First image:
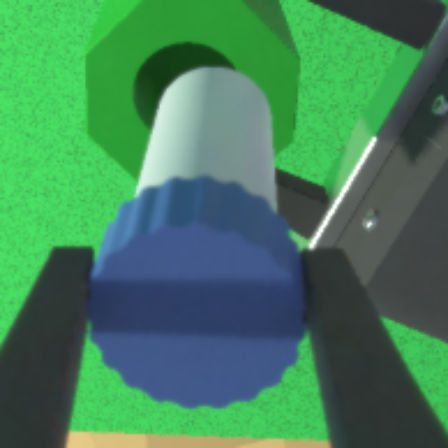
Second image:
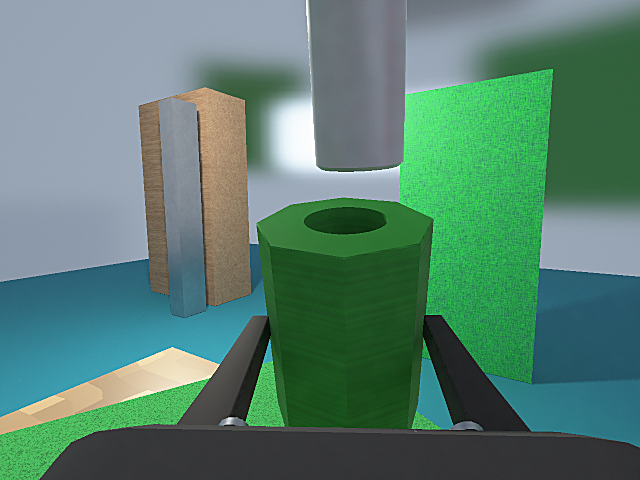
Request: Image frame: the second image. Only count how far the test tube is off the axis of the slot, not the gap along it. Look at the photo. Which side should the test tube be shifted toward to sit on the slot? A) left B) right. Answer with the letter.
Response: A
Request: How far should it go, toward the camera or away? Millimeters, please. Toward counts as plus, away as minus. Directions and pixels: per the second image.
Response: -4 mm
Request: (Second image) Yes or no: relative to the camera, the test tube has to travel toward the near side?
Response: No
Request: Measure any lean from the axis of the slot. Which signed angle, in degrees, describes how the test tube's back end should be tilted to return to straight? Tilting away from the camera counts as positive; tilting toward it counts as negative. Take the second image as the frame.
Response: -4°
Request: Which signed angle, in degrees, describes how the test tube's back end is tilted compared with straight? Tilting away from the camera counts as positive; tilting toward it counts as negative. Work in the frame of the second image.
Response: +4°
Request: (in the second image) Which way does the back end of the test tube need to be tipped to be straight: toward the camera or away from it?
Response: The back end needs to be tipped toward the camera.
